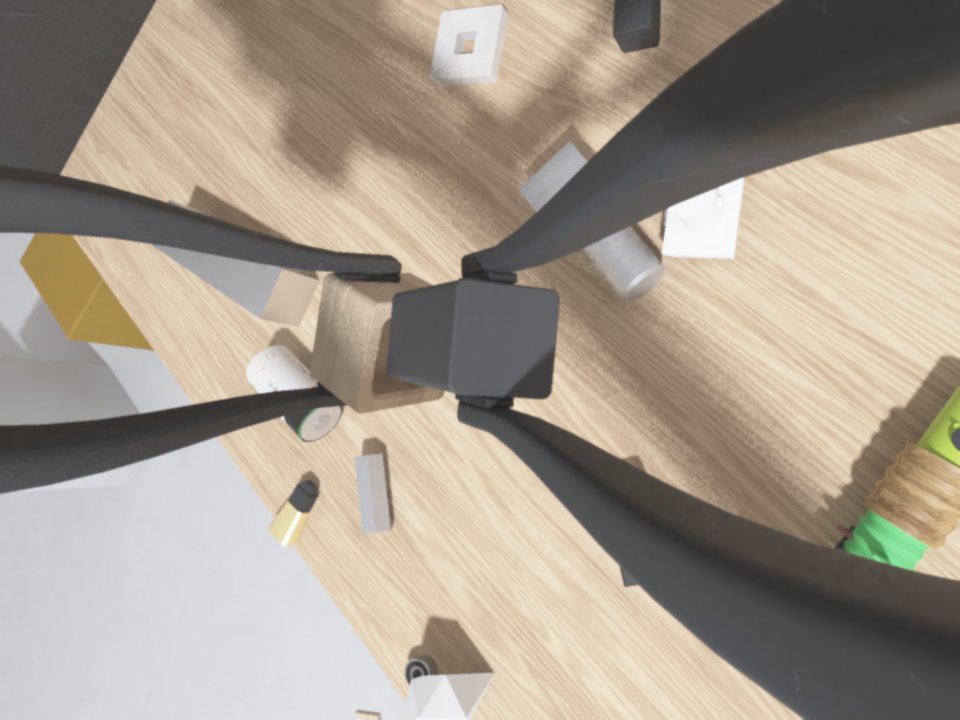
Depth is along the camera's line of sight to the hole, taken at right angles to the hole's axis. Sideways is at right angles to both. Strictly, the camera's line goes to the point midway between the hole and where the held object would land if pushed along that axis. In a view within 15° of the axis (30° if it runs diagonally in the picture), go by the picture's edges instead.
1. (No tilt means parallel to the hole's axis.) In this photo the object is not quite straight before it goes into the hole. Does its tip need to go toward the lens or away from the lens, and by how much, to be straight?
Toward the lens, 32°
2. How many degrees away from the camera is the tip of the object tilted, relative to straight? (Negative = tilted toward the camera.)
32°
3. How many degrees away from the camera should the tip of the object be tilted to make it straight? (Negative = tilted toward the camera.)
-32°
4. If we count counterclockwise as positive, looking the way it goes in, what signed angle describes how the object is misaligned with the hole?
-4°
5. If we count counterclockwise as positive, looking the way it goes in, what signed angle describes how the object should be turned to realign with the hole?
4°
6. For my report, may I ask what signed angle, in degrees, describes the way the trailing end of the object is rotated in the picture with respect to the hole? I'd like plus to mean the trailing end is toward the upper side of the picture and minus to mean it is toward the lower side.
+8°
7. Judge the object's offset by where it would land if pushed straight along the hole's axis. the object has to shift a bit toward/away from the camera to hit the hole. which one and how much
away, 10.4 mm
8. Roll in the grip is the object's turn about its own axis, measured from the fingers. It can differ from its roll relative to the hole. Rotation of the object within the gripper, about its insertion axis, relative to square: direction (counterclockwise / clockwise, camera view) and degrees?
clockwise, 4°
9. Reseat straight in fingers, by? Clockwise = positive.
-4°
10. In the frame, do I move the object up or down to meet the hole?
down
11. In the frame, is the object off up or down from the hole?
up
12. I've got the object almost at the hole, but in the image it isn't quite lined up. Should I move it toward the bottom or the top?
bottom
